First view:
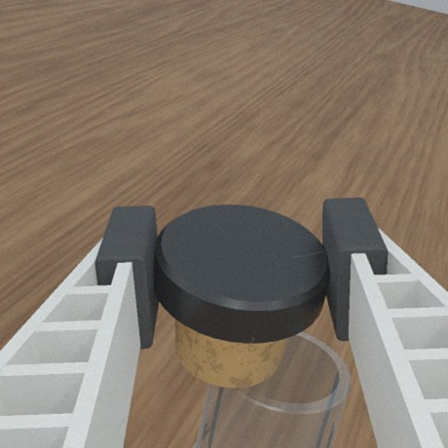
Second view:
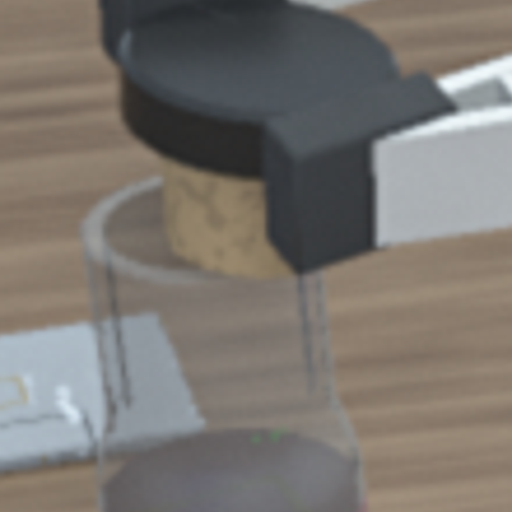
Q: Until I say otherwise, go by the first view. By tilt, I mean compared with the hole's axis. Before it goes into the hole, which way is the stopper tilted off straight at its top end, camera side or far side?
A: Camera side
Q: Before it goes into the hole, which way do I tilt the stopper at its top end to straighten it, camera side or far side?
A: Far side
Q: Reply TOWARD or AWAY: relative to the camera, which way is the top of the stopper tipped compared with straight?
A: TOWARD
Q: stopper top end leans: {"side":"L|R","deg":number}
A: {"side":"L","deg":2}
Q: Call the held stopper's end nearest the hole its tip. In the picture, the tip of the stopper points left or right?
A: right
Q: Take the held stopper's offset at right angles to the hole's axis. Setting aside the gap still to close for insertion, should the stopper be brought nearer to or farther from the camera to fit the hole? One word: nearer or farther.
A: farther
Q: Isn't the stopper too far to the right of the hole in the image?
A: No
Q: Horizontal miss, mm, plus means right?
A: -11 mm
